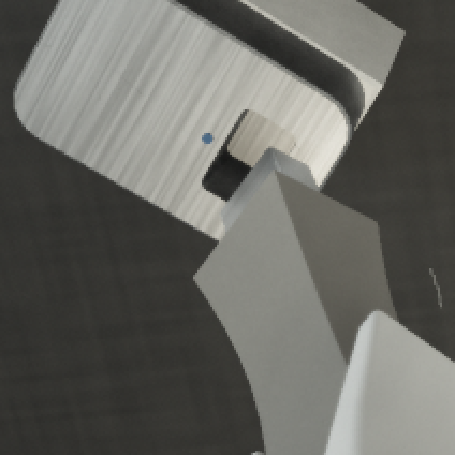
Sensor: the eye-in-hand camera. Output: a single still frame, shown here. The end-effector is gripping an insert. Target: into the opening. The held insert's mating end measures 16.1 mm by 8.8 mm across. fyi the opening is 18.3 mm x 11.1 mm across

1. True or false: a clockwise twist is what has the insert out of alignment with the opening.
True

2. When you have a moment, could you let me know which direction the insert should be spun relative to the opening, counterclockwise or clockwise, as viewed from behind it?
Counterclockwise

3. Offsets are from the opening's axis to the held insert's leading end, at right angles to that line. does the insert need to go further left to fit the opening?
yes

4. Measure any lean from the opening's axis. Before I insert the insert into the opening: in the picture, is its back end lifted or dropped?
Dropped

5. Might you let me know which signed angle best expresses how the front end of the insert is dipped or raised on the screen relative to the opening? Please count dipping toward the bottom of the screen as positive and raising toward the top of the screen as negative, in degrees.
-11°

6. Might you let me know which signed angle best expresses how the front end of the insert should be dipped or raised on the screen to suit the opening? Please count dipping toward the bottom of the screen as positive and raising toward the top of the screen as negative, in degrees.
+11°

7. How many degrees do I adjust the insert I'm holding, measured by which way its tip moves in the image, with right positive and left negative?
21°

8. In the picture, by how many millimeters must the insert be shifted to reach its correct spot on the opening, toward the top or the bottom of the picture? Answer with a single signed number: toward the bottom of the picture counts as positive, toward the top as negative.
-3 mm

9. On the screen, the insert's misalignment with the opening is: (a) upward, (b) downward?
(b) downward
